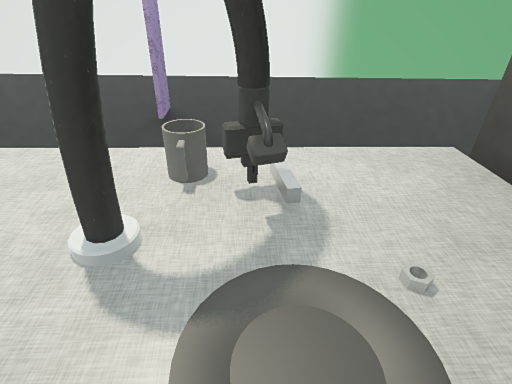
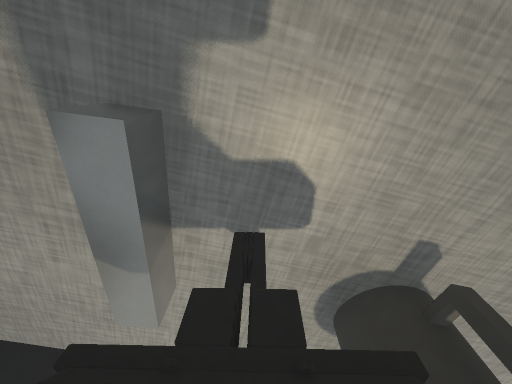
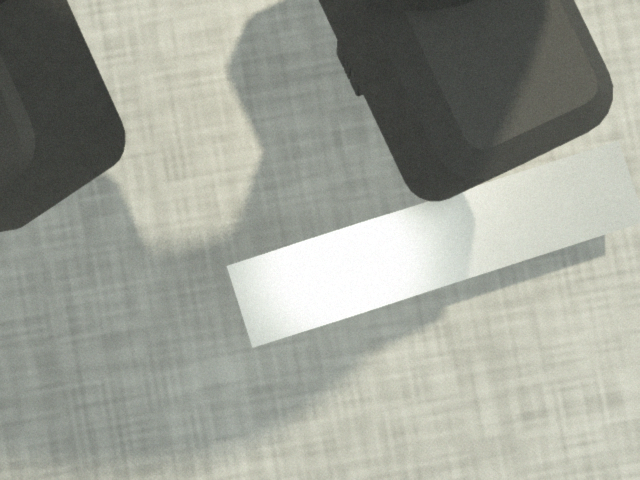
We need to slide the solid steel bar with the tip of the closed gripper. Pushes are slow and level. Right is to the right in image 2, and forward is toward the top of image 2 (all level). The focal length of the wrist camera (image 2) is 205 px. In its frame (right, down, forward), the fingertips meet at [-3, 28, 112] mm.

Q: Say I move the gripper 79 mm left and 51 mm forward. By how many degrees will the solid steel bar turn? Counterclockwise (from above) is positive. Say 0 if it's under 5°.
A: 35

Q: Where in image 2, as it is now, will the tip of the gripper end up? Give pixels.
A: [67, 150]

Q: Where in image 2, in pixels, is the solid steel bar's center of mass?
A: [135, 232]
